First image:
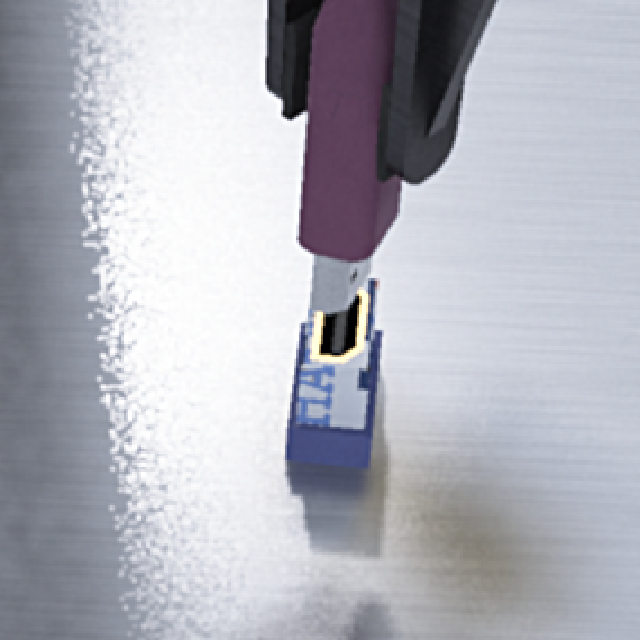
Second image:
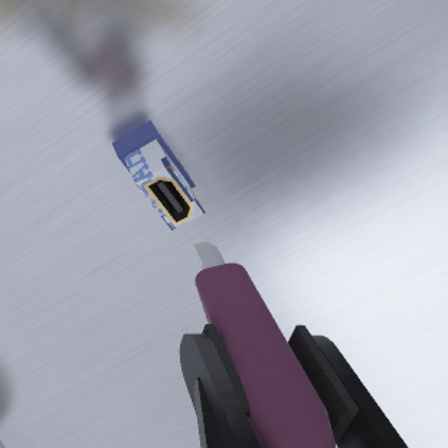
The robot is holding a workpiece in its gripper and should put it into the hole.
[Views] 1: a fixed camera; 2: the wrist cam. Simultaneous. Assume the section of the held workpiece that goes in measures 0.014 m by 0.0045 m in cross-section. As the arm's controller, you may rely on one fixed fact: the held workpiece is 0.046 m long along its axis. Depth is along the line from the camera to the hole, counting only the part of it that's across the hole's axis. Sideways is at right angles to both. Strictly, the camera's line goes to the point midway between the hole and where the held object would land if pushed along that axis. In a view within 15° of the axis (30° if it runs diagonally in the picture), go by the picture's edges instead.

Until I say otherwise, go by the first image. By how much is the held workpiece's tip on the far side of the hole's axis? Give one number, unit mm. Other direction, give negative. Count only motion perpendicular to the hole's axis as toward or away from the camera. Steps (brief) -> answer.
The first image: tip at [342, 288], hole at [340, 320]
The second image: tip at [211, 266], hole at [171, 199]
Let g be the gap along the axis, d the offset away from the first image's camera, and s the offset to the right in the first image
s ≈ -0.1 mm
In the first image it looks 4.2 mm out along the axis: 0.72 g + 0.69 d = 4.2
In the second image it looks 16.4 mm out along the axis: 0.69 g - 0.71 d - 0.11 s = 16.4
Solving: g = 14.5 mm, d = -9.0 mm
=> -9.0
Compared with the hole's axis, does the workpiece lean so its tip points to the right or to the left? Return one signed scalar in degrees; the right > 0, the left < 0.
0
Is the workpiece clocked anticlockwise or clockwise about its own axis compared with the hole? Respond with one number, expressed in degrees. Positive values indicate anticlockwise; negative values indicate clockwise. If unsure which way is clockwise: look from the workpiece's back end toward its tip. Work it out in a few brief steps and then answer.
Across its tip, its midline runs from [326, 284] to [358, 292]
Matched to the hole, that would run from [325, 286] to [359, 290]
So it's rolled about 15° clockwise
=> -15
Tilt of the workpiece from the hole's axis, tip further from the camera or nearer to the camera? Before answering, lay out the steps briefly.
If it were straight, the workpiece would be seen about 47° from end-on
It's seen about 57° from end-on
Its back end leans 57 - 47 = 10° further from the camera, so its tip points nearer to the camera
=> Nearer
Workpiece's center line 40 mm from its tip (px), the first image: [367, 15]
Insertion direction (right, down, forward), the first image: [0.00, 0.70, 0.72]
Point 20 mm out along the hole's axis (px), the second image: [203, 262]
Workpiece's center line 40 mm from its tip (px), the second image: [296, 440]
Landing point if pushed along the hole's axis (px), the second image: [188, 221]
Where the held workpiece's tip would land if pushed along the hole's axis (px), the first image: [335, 366]
